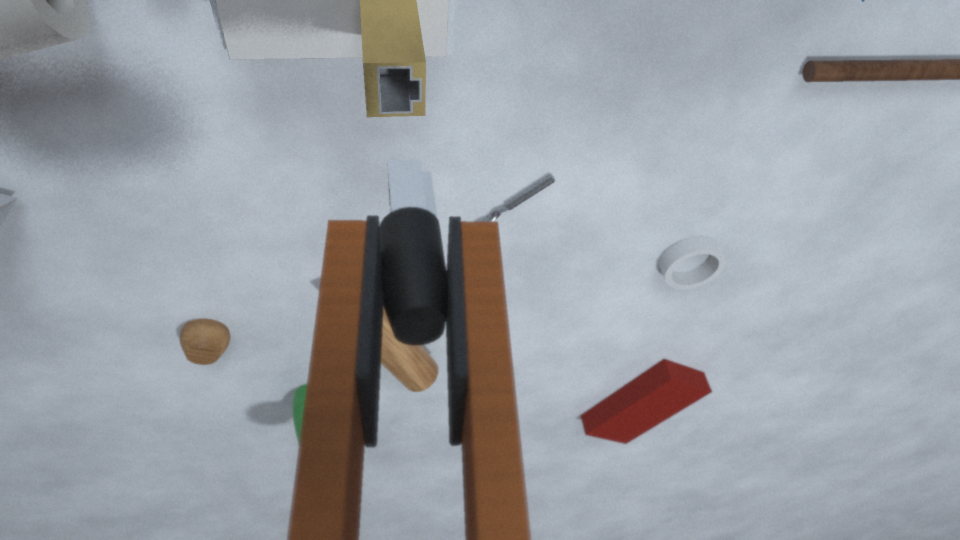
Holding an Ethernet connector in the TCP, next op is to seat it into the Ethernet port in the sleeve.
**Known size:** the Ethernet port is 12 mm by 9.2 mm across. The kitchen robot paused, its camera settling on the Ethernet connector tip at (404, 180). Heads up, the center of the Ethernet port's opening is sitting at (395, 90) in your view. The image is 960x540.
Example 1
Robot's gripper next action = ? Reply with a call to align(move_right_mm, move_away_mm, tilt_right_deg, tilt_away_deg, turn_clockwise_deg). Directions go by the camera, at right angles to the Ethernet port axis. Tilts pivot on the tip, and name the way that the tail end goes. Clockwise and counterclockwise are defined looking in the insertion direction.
align(0.0, 0.1, 0, 0, 0)

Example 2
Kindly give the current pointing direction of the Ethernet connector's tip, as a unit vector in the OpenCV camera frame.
[-0.14, -0.76, 0.63]

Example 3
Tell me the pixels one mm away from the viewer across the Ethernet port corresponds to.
3.6

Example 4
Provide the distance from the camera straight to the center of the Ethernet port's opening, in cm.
16.5 cm

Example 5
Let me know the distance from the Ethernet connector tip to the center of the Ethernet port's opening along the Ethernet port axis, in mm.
32.0

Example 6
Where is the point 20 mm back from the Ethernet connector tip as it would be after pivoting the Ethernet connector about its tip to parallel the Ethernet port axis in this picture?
(411, 252)

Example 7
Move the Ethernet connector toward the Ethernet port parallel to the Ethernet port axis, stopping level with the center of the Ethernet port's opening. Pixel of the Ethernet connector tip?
(395, 90)
